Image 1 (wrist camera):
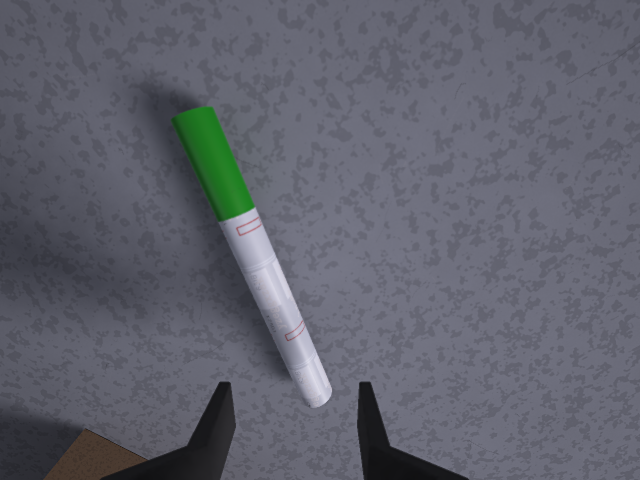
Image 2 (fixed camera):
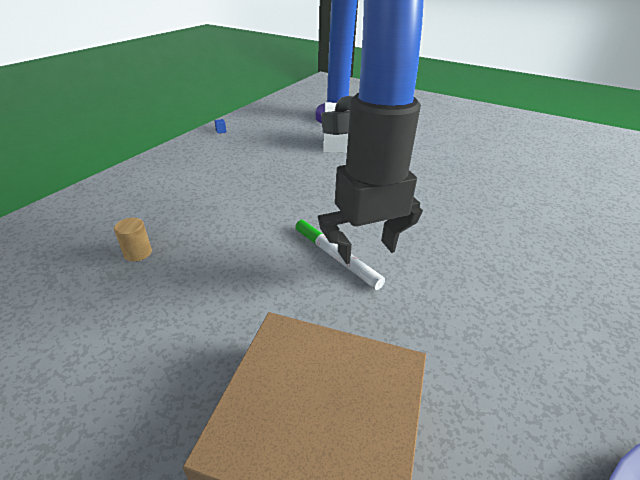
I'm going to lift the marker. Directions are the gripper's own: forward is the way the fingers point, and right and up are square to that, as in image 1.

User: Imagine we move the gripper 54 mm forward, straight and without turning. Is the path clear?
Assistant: No.

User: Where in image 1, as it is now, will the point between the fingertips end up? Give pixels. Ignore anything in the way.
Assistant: (303, 325)
